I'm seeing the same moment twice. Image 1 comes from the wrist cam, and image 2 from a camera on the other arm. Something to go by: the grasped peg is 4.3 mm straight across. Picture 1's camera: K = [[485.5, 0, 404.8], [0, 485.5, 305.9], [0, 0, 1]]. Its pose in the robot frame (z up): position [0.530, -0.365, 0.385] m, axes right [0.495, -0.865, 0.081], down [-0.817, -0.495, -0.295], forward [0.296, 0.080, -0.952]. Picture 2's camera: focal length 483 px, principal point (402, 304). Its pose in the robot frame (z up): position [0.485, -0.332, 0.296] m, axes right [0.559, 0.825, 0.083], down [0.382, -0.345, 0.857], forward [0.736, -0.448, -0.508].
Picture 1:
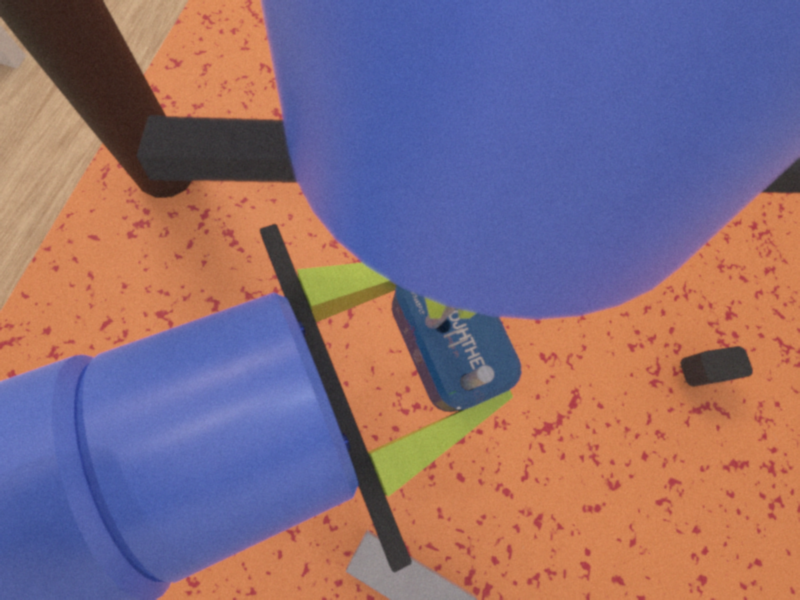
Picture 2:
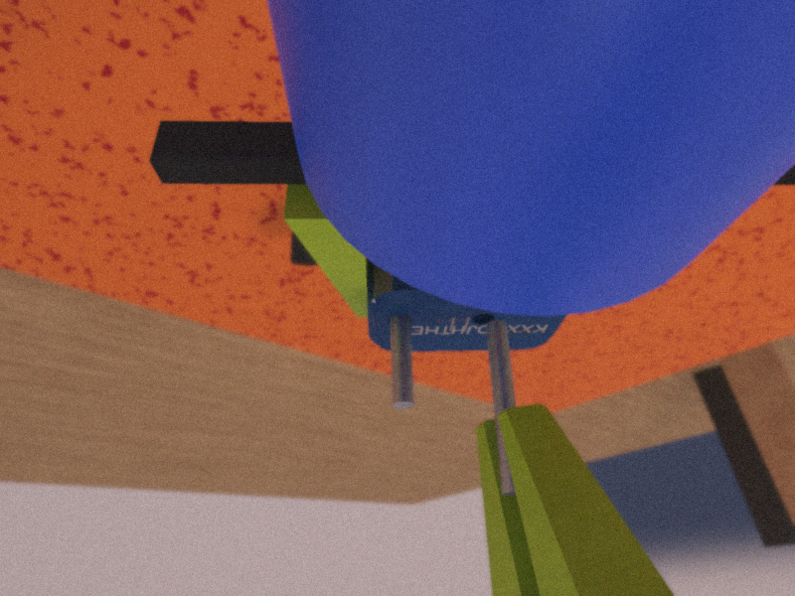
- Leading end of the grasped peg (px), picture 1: (432, 321)
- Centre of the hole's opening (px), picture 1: (442, 325)
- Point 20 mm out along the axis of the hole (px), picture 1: (456, 308)
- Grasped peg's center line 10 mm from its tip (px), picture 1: (439, 314)
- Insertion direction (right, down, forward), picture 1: [-0.10, 0.26, 0.96]
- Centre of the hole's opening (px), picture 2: (483, 319)
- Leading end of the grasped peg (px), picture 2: (496, 324)
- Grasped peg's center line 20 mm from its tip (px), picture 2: (506, 418)
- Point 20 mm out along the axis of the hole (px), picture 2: (495, 407)
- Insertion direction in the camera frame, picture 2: [-0.04, -0.86, 0.51]
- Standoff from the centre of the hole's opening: 3 mm
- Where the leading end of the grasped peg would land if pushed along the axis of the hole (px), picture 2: (494, 312)
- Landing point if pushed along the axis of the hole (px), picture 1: (430, 323)
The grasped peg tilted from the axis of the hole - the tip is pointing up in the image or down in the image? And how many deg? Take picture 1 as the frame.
1° up
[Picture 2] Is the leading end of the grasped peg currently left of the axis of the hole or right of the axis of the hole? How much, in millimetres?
3 mm right
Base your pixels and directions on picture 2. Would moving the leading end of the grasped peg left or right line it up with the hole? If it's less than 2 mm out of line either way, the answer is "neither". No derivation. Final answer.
Left
